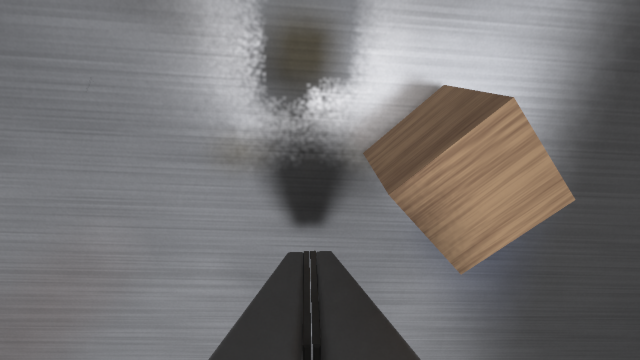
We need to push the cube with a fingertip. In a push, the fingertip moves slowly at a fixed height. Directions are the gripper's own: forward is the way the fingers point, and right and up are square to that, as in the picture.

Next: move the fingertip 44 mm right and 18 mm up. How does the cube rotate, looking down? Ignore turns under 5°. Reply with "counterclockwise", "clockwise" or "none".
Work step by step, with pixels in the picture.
The push goes from (310, 268) to (467, 209).
In the picture, it goes mostly right.
The center of mass is at (451, 172).
The push's line passes below the center of mass.
Pushing right, below the center of mass, turns it counterclockwise.
Answer: counterclockwise

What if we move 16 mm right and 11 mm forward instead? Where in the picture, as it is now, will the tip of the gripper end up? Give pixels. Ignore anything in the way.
(357, 244)
